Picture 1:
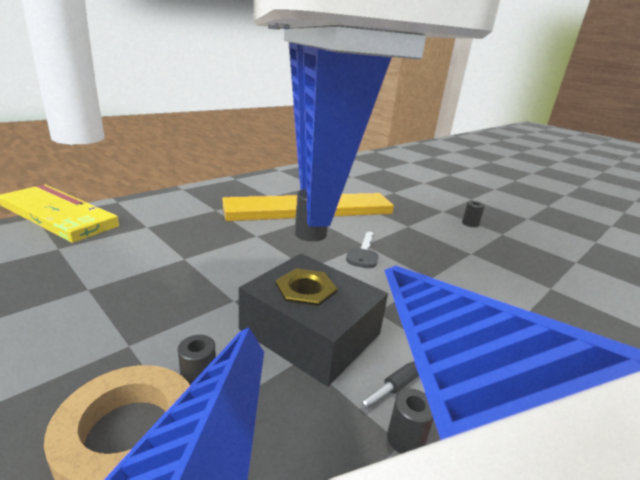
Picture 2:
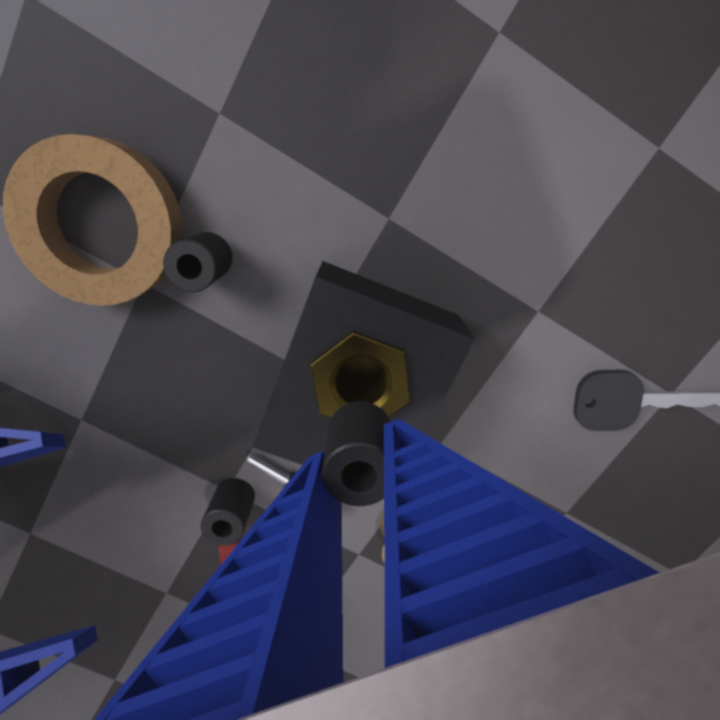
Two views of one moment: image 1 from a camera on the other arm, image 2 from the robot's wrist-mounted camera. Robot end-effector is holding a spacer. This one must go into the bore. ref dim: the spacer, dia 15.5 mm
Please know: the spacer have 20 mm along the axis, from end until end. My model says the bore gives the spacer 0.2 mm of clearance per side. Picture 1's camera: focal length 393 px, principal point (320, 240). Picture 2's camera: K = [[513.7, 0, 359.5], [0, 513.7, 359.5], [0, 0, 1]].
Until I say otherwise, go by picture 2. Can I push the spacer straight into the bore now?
Yes. It's lined up and straight, so guide it straight in.

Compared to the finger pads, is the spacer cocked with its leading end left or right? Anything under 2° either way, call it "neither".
neither
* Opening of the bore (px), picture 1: (306, 283)
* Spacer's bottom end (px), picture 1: (310, 234)
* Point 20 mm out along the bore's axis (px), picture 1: (309, 249)
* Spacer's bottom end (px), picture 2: (360, 429)
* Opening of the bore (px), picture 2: (361, 384)
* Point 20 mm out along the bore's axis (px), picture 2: (360, 414)
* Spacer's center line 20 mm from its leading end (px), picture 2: (359, 475)
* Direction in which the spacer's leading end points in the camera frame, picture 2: [0.01, -0.35, 0.94]
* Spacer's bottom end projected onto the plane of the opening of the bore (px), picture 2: (361, 384)
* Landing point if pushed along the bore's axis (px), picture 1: (306, 283)
